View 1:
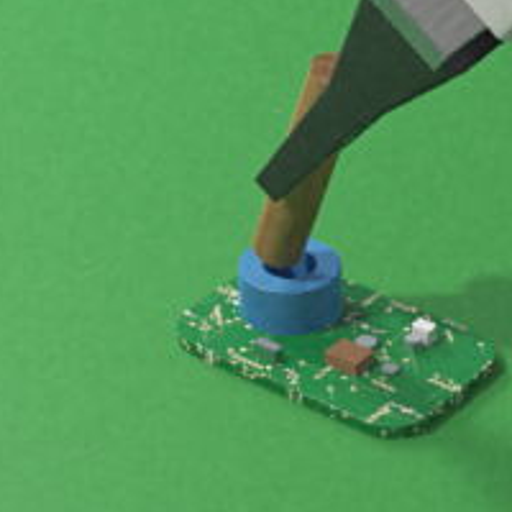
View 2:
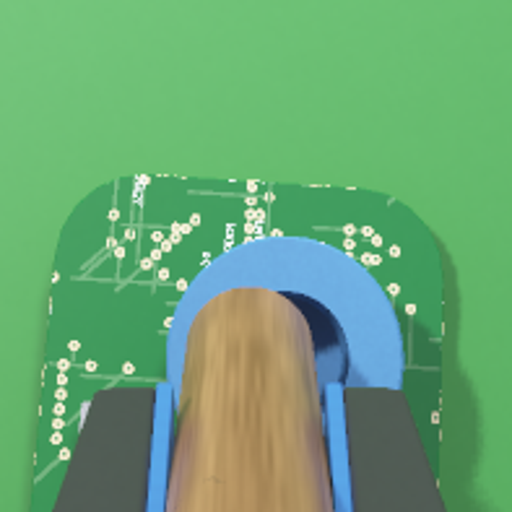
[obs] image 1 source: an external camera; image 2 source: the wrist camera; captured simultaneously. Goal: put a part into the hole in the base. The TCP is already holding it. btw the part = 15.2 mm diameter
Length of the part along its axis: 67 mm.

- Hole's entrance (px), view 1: [289, 263]
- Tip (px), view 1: [277, 248]
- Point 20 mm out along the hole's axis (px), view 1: [288, 203]
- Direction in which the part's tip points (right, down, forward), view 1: [-0.25, 0.68, 0.69]
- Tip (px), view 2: [249, 349]
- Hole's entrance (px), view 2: [285, 357]
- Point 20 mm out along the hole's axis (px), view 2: [291, 357]
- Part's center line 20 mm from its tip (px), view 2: [249, 412]
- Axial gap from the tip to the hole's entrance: 7.2 mm
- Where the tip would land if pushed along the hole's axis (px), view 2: [248, 349]
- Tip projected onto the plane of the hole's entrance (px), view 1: [278, 269]

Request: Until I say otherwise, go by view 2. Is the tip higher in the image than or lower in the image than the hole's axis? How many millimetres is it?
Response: 1.0 mm higher

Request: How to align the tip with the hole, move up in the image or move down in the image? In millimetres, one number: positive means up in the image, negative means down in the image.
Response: -1.0

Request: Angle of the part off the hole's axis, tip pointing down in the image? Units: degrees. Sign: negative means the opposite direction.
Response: -19.1

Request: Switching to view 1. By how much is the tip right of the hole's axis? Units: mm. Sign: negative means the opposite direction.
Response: -3.4

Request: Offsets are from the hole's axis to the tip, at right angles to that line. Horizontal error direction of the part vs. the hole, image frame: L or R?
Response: L
